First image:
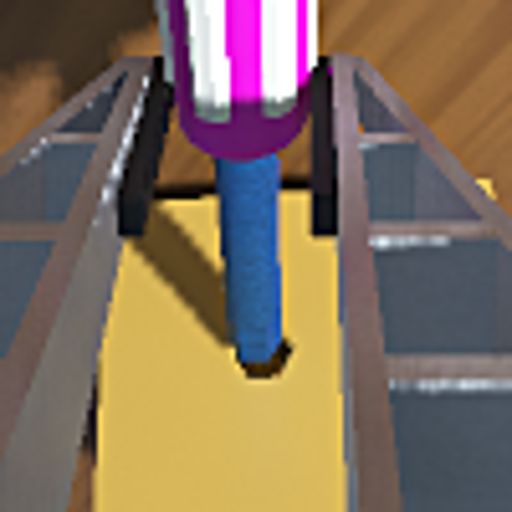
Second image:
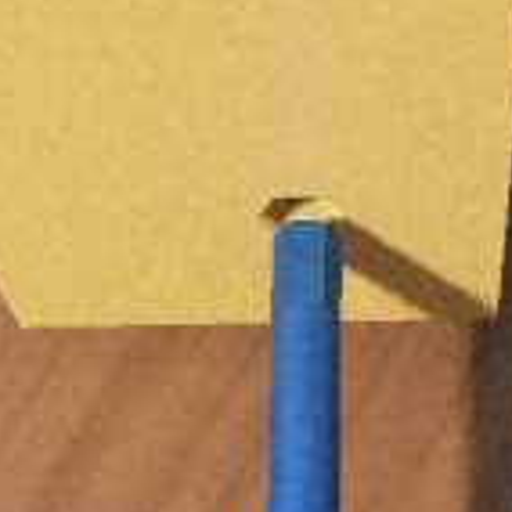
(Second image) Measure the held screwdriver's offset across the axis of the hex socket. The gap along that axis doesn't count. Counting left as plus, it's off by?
-0.8 mm
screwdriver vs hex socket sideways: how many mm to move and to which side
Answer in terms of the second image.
0.8 mm, left
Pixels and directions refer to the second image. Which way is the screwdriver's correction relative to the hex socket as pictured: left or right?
Left
